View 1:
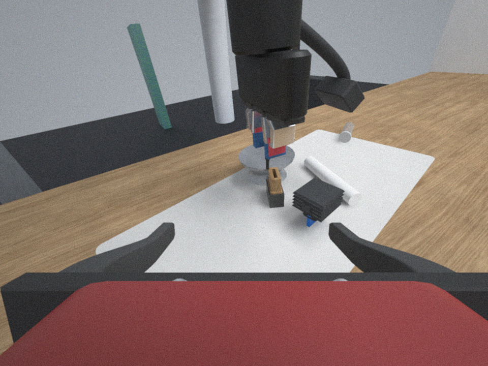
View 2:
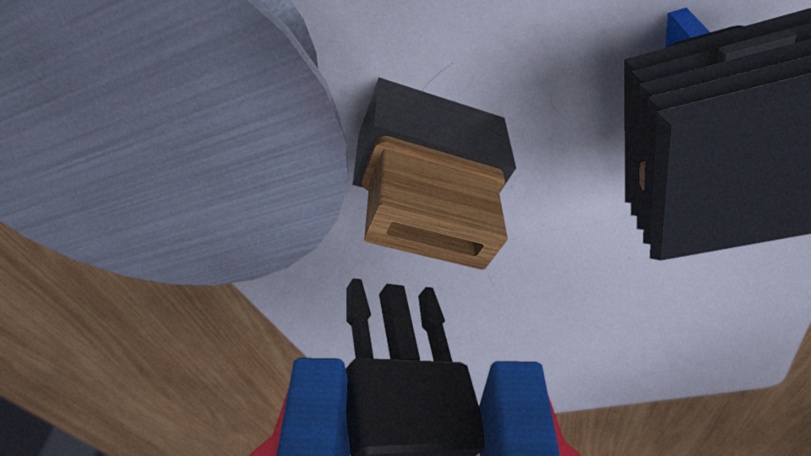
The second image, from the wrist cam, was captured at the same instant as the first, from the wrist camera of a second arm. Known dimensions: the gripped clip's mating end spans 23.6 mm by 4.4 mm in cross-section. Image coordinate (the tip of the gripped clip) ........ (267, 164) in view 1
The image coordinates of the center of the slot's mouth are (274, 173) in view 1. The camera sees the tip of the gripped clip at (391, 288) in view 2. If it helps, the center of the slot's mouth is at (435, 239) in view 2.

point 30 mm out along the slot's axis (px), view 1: (274, 154)
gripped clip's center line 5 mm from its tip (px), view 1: (267, 161)
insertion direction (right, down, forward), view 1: [0.09, 0.81, 0.58]
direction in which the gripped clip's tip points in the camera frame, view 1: [0.07, 0.68, 0.73]
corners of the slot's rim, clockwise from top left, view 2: (391, 221), (484, 244), (476, 256), (385, 234)
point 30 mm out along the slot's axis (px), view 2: (440, 351)
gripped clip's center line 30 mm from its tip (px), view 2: (416, 415)
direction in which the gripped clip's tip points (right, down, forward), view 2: [-0.18, -0.75, 0.64]
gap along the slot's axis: 10.4 mm
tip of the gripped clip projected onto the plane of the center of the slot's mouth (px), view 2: (392, 254)
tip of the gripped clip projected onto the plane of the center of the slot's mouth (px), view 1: (267, 170)
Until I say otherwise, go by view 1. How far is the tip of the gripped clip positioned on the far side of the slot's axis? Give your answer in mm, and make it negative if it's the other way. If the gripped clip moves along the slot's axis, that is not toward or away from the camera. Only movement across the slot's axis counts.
6.9
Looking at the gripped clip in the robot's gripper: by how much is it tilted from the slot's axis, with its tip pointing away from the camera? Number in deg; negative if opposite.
11.4
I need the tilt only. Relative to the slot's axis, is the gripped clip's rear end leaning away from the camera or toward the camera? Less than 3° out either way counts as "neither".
toward
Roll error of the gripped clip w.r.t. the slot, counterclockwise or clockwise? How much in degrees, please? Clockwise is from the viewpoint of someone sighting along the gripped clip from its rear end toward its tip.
clockwise, 6.0°
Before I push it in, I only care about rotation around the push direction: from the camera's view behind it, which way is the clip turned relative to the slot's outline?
Clockwise
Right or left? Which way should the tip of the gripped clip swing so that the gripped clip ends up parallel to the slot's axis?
right
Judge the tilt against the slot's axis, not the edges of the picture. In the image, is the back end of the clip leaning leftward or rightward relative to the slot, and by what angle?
Rightward, 2.0°
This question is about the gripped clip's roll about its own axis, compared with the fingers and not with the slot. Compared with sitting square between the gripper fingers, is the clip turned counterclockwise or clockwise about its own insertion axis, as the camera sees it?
Clockwise
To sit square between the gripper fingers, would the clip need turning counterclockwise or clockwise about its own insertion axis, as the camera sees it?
Counterclockwise
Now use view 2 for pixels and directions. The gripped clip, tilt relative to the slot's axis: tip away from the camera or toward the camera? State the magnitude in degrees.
toward, 3.6°
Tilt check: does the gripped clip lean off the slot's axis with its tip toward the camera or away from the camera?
toward
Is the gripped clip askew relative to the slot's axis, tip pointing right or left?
left
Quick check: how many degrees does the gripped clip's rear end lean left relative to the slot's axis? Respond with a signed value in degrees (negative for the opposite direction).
-11.0
